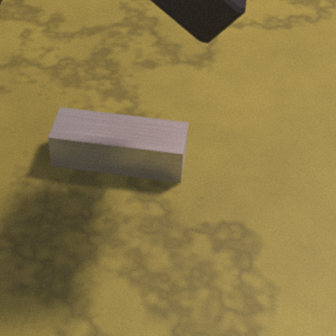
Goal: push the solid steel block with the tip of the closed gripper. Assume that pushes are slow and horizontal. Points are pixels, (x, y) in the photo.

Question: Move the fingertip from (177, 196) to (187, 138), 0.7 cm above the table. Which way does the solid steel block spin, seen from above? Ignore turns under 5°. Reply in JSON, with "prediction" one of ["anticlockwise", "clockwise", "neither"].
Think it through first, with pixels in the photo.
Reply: In the photo, it goes mostly up.
The center of mass is at (119, 144). Projected to the push's height, it's at (119, 149).
The push's line passes right of the center of mass.
Pushing up, right of the center of mass, turns it counterclockwise.
Answer: {"prediction": "anticlockwise"}
